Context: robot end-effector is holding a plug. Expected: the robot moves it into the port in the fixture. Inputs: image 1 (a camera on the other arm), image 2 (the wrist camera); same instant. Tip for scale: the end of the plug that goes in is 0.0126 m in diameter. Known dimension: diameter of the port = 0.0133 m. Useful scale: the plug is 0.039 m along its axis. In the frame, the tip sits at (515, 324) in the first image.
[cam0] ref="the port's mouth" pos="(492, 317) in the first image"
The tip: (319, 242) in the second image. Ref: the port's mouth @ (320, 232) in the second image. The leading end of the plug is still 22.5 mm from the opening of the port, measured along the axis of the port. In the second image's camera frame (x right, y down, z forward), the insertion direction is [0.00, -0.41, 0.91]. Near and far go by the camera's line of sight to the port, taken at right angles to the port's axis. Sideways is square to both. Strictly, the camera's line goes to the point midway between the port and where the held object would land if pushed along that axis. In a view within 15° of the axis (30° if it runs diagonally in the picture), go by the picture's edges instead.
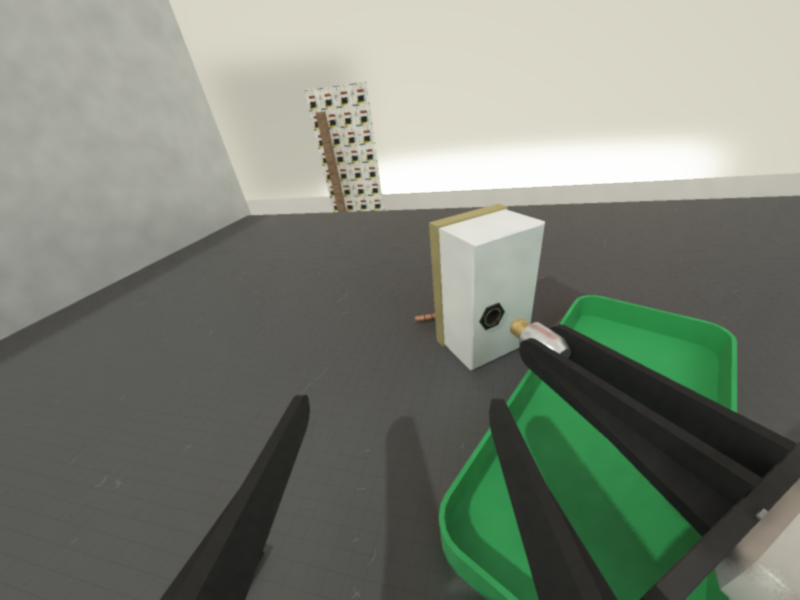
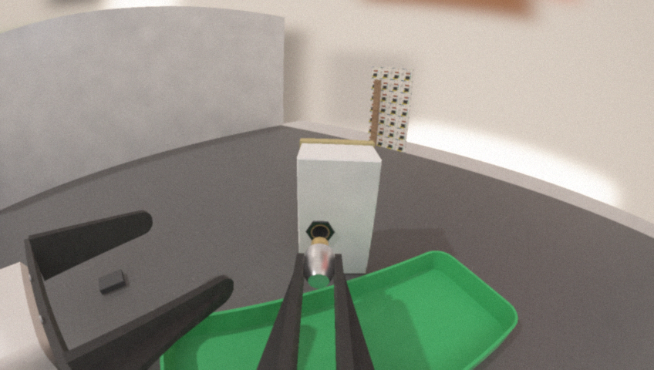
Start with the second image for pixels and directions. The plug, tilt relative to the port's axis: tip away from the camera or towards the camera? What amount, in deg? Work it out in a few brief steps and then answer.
If it were straight, the plug would be seen about 37° from end-on
It's seen about 37° from end-on
Its rear end leans 37 - 37 = 0°
Answer: 0 degrees
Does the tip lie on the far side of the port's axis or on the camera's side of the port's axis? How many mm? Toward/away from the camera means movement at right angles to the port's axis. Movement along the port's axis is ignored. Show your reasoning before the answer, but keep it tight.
The second image: tip at (319, 242), port at (320, 232)
The first image: tip at (515, 324), port at (492, 317)
Let g be the gap along the axis, d the offset away from the second image's camera, and s the offset to the right in the second image
s ≈ 0.0 mm
In the second image it looks 7.3 mm out along the axis: 0.57 g + 0.82 d = 7.3
In the first image it looks 14.9 mm out along the axis: 0.79 g + 0.44 d + 0.42 s = 14.9
Solving: g = 22.7 mm, d = -6.9 mm
Answer: 6.9 mm to the camera's side
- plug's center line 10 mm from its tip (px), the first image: (526, 332)
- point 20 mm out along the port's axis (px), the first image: (511, 330)
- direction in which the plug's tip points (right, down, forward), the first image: [-0.45, -0.46, 0.76]
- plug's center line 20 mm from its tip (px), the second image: (319, 260)
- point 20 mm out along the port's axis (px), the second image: (319, 247)
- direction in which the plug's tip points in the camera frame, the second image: [0.00, -0.41, 0.91]
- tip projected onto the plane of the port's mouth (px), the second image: (320, 225)
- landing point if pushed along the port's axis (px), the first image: (493, 309)
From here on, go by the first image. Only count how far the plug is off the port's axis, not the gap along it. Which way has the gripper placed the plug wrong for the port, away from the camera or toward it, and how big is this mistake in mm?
Toward the camera, 4.8 mm.
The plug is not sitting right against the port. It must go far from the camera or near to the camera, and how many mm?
Far from the camera, by 4.8 mm.
